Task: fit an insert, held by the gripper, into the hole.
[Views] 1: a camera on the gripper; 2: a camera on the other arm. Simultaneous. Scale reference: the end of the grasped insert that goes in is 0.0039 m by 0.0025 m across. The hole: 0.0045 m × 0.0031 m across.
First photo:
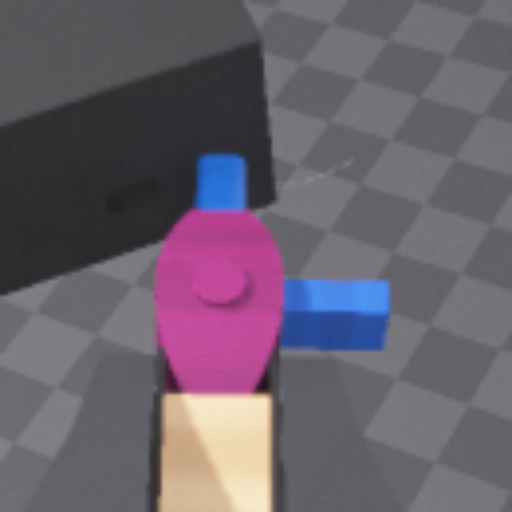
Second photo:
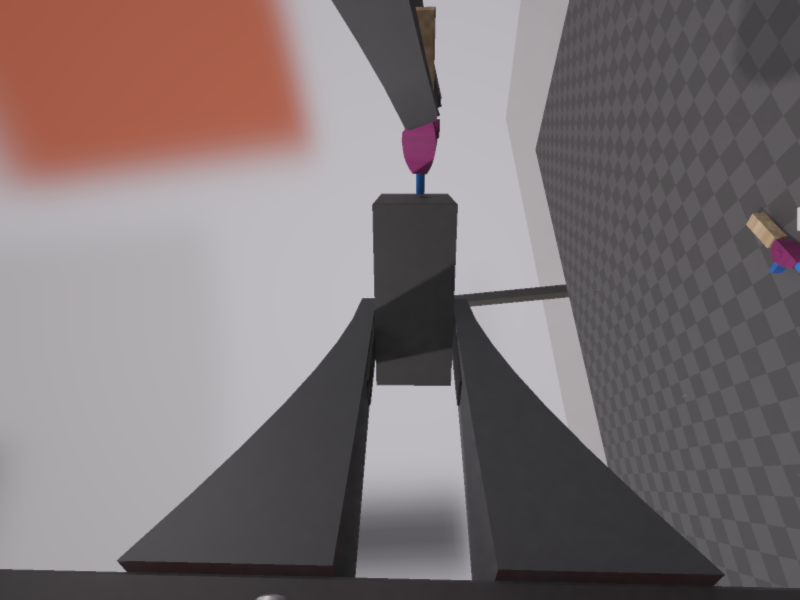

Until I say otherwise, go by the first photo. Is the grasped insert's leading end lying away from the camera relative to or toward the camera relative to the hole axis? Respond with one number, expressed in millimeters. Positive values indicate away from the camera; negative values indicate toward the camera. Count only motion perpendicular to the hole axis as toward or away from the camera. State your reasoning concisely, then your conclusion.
The first photo: leading end at [221, 164], hole at [134, 196]
The second photo: leading end at [420, 191], hole at [425, 197]
Let g be the gap along the axis, d the offset away from the first photo's camera, and s the offset to the right in the first photo
s ≈ 7.4 mm
In the first photo it looks 0.3 mm out along the axis: 0.78 g + 0.62 d - 0.02 s = 0.3
In the second photo it looks -1.5 mm across the axis (right is positive): 0.98 d - 0.18 s = -1.5
Solving: g = 0.7 mm, d = -0.2 mm
Answer: -0.2

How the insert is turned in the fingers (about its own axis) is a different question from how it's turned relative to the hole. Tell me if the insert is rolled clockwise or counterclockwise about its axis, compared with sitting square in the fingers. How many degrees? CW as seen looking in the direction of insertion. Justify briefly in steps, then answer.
Across its leading end, its midline runs from [197, 164] to [245, 165]
Square in the fingers, that would run from [197, 164] to [245, 165]
So it's rolled about 0°
Answer: 0 degrees

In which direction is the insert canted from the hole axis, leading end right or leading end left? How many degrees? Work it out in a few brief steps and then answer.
Leading end at [221, 164]
30 mm back along its center line: [215, 495]
If it were straight, that would be at [364, 469]
The difference has a component of 146.6 px left
At about 14.22 px/mm, that's 146.6 / 14.22 = 10.3 mm
Its rear end leans asin(10.3 / 30) = 20° that way, so its leading end points right
Answer: right, 20 degrees

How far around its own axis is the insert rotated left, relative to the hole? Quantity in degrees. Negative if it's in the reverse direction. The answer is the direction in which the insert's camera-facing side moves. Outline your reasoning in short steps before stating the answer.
Across its leading end, its midline runs from [197, 164] to [245, 165]
Matched to the hole, that would run from [197, 165] to [245, 163]
So it's rolled about 6° right
Answer: -6

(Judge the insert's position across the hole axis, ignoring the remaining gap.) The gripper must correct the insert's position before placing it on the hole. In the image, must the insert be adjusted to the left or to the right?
To the left

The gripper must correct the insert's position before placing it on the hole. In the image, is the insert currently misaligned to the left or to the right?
To the right
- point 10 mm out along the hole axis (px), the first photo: [174, 290]
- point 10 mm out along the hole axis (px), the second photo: [426, 158]
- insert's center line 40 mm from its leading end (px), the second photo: [421, 28]
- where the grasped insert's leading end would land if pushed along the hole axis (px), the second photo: [420, 194]
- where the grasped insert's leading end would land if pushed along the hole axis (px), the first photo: [218, 157]
